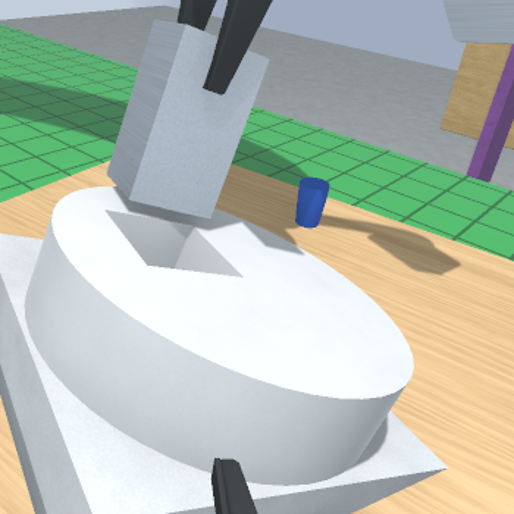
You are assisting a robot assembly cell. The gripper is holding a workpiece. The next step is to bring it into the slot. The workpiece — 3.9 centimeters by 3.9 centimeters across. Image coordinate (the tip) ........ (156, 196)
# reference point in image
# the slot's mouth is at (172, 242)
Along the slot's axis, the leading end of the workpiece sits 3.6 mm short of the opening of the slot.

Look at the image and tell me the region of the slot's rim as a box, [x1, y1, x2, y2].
[104, 209, 243, 277]
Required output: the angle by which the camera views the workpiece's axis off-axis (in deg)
77.9
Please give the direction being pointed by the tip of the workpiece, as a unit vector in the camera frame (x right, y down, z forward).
[-0.33, 0.90, 0.28]
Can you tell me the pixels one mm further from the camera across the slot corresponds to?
0.9
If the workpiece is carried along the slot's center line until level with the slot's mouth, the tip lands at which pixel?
(153, 203)
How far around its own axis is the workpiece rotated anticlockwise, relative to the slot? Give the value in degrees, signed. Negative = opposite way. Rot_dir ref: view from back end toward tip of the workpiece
-8.2
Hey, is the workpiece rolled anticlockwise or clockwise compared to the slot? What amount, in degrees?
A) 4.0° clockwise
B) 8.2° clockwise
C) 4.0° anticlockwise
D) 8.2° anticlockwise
B
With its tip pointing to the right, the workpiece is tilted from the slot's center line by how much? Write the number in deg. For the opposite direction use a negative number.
+2.7
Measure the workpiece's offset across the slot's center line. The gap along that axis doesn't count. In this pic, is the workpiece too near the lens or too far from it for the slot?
Too far
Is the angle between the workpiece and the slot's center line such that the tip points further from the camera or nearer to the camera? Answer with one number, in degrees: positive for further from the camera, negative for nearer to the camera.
-4.3
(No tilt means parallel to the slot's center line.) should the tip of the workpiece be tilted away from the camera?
yes
